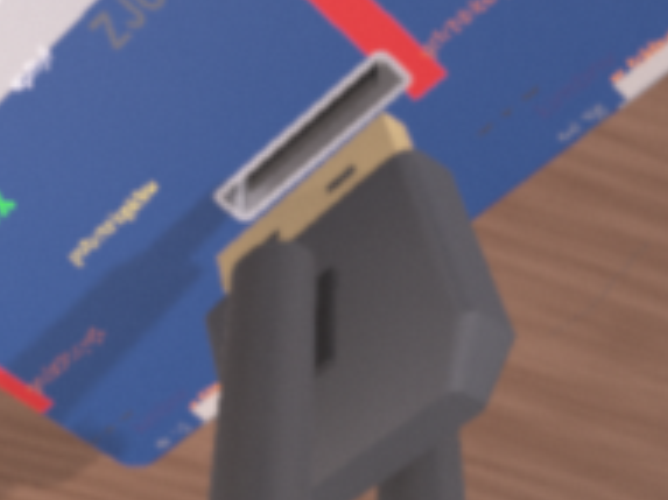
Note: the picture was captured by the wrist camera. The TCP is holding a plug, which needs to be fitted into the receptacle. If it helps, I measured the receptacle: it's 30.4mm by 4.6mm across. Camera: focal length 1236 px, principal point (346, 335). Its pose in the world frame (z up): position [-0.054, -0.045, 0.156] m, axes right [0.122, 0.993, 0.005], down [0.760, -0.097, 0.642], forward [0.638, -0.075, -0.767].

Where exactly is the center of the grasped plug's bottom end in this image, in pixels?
(307, 192)
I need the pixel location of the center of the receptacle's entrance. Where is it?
(309, 140)
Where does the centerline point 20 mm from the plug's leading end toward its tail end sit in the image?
(343, 314)
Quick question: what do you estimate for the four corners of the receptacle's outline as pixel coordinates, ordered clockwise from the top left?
(220, 196), (380, 56), (405, 79), (245, 216)
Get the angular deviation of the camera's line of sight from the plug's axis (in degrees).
47
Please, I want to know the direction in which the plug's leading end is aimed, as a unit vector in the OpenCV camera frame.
[-0.23, -0.78, 0.59]
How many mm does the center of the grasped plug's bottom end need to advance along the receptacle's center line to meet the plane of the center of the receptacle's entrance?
12.7 mm
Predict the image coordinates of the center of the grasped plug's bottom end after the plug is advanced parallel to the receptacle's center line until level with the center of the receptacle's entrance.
(308, 139)
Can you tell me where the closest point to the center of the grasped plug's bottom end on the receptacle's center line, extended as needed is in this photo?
(307, 193)
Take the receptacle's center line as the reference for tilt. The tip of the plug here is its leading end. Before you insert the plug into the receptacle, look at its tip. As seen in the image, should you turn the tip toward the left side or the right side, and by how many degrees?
The right side, 13 degrees
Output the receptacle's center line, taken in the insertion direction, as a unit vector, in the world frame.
[0.00, 0.00, -1.00]
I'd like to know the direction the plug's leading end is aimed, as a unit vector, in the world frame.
[-0.24, -0.19, -0.95]
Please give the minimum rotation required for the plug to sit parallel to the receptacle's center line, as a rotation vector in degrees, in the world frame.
[11, -14, 0]
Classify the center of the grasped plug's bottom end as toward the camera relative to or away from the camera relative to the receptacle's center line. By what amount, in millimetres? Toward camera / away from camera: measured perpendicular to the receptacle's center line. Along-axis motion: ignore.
0.1 mm toward
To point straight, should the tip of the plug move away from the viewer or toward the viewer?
away
